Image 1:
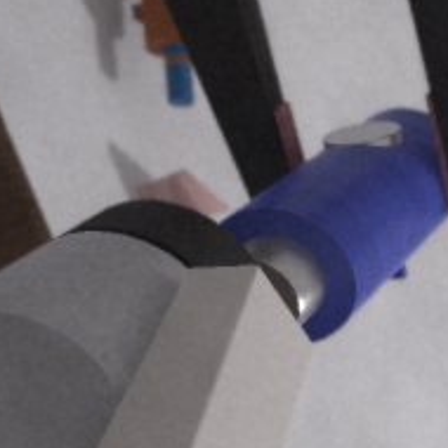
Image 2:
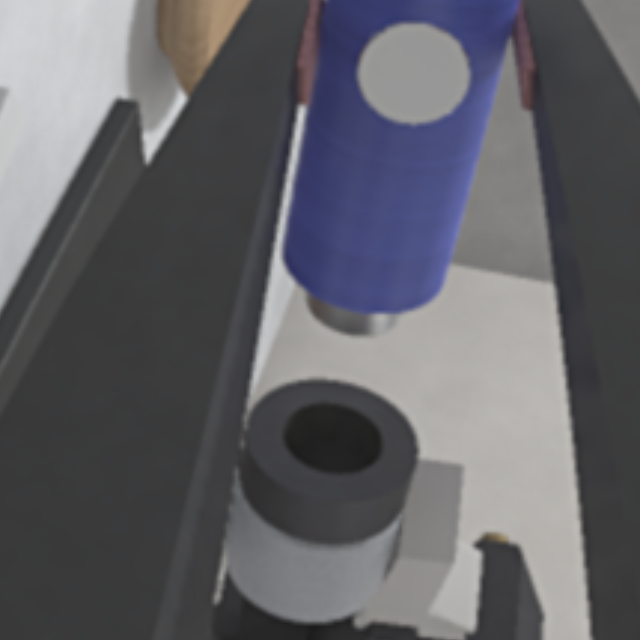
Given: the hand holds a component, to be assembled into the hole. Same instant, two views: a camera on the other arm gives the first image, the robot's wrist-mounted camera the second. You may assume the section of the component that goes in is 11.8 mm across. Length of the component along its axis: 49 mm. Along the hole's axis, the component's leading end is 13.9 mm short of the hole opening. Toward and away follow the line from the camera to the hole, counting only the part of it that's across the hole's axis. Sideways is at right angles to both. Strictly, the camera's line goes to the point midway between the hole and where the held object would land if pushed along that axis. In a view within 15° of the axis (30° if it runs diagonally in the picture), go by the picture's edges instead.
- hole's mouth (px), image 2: [332, 437]
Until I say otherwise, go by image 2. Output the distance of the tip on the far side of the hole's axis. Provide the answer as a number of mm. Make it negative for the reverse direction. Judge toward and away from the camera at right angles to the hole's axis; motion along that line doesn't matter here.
8
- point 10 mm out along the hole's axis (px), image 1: [219, 252]
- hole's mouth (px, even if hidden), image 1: [170, 289]
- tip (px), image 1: [252, 300]
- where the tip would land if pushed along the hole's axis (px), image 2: [334, 392]
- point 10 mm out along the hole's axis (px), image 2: [346, 376]
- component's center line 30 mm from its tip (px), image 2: [403, 81]
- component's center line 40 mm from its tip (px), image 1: [388, 185]
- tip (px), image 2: [353, 305]
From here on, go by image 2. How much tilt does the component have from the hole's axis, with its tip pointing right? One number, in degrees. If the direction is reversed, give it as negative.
-1
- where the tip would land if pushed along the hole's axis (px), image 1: [189, 356]
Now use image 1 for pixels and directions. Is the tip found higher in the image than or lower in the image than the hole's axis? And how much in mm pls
lower, 7 mm
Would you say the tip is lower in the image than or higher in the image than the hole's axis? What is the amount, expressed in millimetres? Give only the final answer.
lower, 7 mm
